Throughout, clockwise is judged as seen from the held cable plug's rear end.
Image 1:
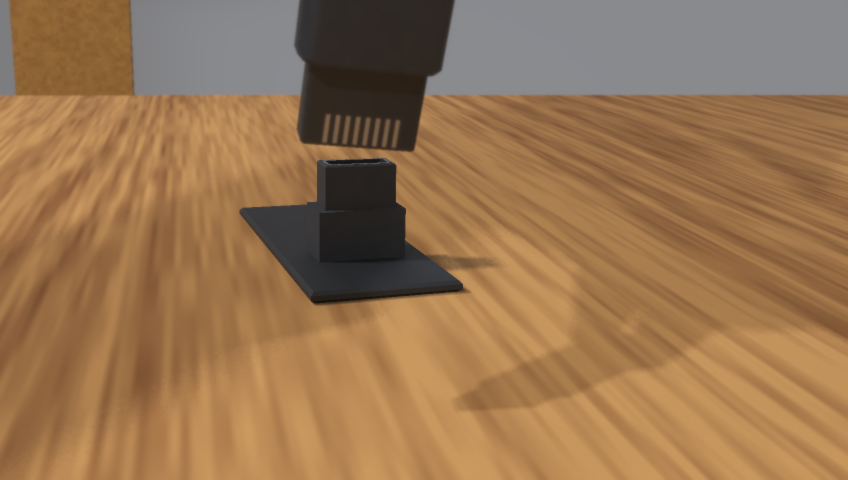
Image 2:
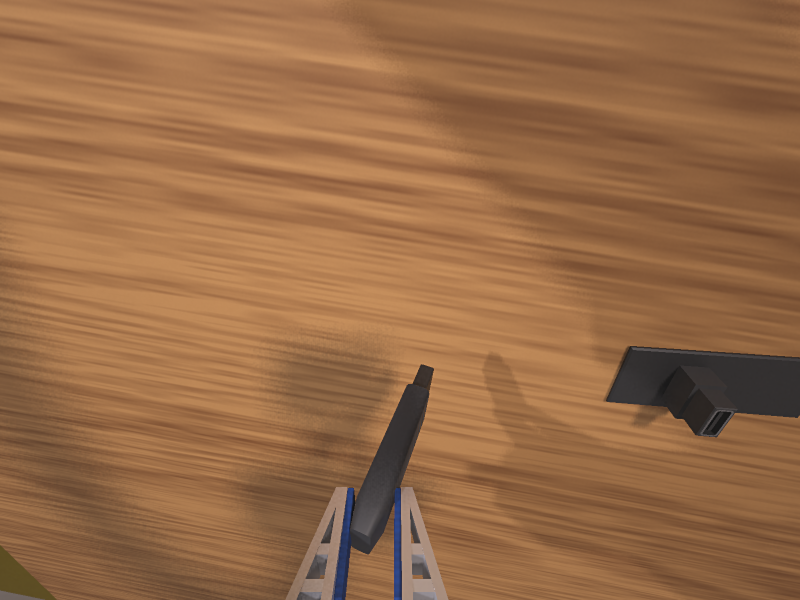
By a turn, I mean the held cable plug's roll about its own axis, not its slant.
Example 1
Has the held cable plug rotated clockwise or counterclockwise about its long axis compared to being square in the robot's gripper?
clockwise
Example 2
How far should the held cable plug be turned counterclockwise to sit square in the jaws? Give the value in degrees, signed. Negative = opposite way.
5
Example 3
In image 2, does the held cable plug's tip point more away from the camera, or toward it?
away
